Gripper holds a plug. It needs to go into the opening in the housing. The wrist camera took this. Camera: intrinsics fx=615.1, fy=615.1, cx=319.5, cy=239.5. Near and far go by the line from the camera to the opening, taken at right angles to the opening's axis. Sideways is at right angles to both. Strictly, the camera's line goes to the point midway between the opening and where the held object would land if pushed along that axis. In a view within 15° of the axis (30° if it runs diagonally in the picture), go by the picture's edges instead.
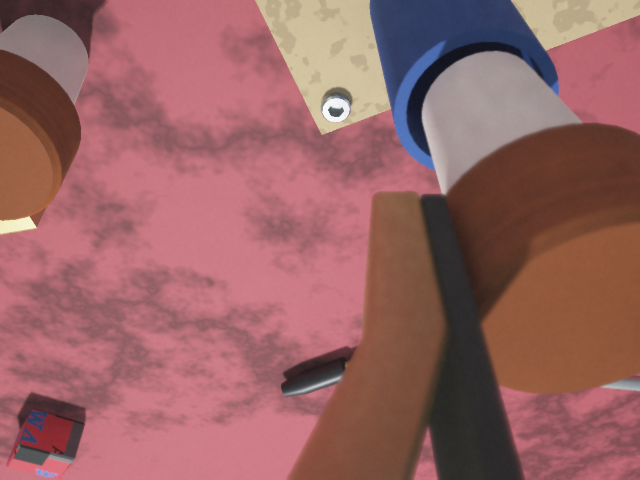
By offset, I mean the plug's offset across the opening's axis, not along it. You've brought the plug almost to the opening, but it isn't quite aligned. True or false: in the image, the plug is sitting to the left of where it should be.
False
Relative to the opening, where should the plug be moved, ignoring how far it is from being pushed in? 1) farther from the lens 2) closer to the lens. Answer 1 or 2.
1
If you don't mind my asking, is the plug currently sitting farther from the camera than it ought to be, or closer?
closer
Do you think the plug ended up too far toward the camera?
Yes
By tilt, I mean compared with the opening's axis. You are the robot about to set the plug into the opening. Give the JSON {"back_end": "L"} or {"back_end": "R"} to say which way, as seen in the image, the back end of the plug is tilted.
{"back_end": "R"}
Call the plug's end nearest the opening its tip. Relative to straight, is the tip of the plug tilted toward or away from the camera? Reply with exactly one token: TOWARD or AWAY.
TOWARD
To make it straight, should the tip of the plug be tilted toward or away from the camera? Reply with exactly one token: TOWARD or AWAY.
AWAY
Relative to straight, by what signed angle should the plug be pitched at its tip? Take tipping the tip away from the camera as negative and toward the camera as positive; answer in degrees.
-3°
